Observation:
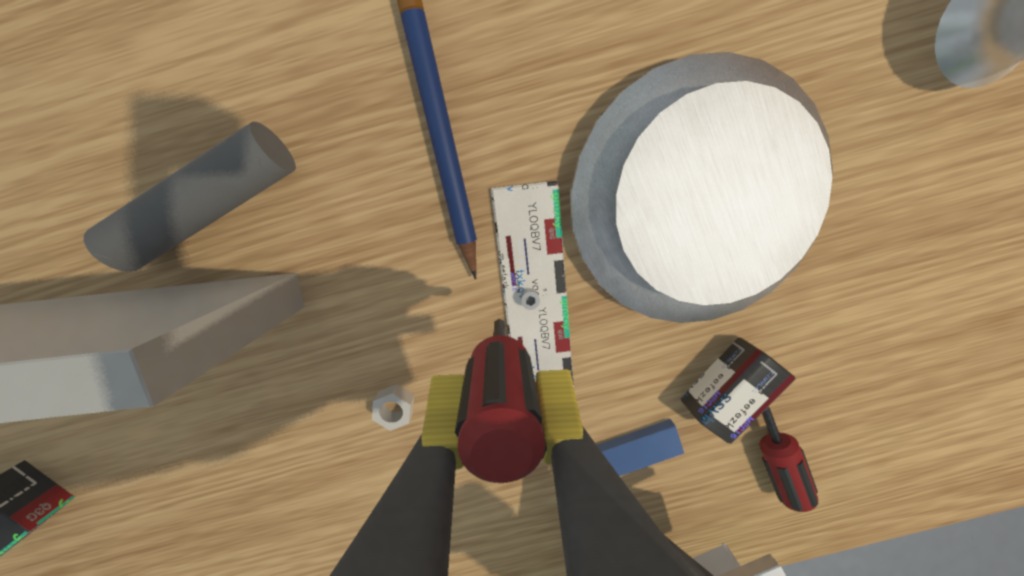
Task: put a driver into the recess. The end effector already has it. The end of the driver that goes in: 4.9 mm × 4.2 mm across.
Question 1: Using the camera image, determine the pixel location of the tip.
(499, 323)
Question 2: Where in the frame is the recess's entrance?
(530, 300)
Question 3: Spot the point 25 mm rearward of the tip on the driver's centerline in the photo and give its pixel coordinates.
(499, 349)
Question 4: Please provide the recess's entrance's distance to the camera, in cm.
19.3 cm
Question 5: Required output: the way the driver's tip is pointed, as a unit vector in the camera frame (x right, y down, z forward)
[-0.04, -0.26, 0.96]
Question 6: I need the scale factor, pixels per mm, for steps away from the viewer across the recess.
2.0
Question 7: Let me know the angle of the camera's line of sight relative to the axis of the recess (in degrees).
18
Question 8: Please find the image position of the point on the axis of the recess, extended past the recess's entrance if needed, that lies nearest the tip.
(537, 325)
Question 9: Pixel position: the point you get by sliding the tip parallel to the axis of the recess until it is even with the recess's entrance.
(499, 299)
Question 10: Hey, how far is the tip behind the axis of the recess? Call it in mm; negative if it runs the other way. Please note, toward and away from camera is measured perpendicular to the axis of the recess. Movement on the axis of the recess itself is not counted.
-3.1
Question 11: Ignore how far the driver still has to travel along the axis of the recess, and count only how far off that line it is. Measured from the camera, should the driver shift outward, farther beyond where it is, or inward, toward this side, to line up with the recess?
Outward
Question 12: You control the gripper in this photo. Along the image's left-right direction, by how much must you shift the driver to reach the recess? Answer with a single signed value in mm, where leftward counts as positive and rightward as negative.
-15.2 mm
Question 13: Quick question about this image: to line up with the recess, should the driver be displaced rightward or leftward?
It should be displaced rightward.
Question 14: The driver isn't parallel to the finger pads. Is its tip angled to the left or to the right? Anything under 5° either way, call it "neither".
neither
